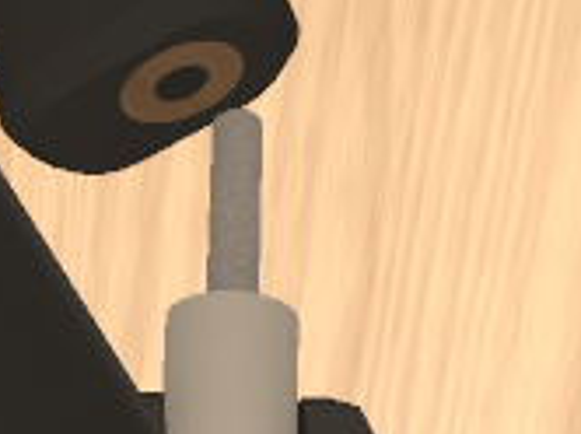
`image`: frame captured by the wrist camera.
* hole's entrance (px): (181, 83)
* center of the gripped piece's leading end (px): (237, 117)
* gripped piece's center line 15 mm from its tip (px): (232, 284)
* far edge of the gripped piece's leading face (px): (240, 127)
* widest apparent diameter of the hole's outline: 59 px
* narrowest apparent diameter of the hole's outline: 31 px
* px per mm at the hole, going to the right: 12.5
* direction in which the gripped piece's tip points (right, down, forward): [0.10, -0.91, 0.41]
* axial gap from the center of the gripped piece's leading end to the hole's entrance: 4.4 mm
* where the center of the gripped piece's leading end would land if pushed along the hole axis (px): (220, 75)
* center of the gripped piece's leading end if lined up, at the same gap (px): (198, 126)
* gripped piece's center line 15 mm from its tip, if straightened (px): (300, 275)
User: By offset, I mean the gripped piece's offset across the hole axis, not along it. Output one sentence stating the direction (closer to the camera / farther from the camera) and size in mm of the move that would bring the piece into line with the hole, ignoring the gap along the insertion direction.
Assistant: Move it 1.1 mm closer to the camera.
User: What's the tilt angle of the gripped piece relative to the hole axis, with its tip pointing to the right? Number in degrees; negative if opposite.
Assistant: 19.4
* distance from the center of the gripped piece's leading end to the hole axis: 3.3 mm
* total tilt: 19.9°
